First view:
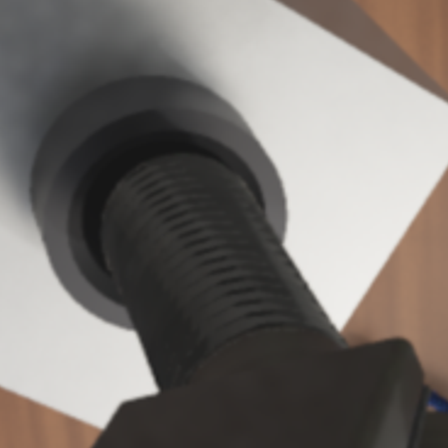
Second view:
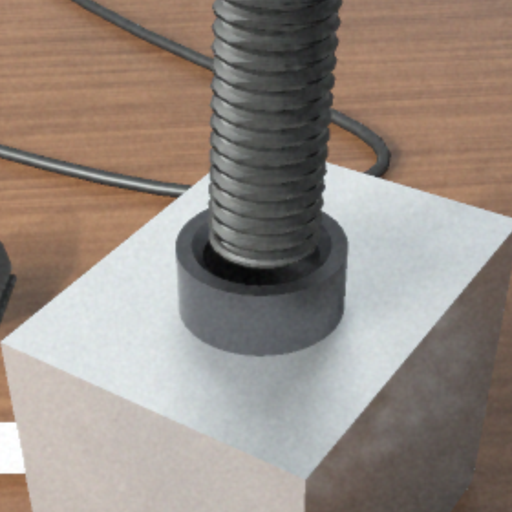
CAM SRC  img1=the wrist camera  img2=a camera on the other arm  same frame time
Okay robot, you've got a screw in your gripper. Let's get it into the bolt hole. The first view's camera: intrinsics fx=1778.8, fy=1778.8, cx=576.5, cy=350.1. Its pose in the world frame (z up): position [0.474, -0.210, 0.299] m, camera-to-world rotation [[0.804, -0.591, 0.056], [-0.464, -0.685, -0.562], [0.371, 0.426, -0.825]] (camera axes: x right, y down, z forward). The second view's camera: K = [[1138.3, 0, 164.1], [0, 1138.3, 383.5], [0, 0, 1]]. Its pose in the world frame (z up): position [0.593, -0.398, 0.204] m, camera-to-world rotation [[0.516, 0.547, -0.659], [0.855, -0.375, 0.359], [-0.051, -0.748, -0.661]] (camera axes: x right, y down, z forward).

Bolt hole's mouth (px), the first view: (168, 224)
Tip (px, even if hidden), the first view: (179, 225)
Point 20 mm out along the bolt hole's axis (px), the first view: (199, 286)
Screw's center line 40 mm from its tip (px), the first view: (241, 350)
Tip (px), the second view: (263, 239)
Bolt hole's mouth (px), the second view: (261, 243)
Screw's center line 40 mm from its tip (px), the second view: (275, 19)
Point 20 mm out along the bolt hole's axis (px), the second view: (261, 143)
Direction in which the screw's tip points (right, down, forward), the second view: [0.01, 0.76, 0.65]
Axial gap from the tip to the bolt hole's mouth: 1.7 mm
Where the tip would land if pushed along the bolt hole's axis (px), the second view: (263, 247)
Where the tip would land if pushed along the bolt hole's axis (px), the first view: (176, 220)
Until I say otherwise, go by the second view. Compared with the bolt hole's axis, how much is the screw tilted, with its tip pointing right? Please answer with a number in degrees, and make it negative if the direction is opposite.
-2
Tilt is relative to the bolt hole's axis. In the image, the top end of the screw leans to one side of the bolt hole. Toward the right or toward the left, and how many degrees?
Toward the right, 2°
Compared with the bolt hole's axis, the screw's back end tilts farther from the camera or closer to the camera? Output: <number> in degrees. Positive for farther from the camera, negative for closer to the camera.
1
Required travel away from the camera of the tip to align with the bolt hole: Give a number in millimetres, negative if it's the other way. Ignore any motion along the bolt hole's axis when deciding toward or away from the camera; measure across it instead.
1.0
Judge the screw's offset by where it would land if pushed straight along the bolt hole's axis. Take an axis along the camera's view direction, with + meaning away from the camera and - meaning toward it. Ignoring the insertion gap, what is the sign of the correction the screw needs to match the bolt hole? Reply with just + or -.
+
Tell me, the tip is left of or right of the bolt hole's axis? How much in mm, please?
Right, 0.4 mm
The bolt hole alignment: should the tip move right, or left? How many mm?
Left, 0.4 mm
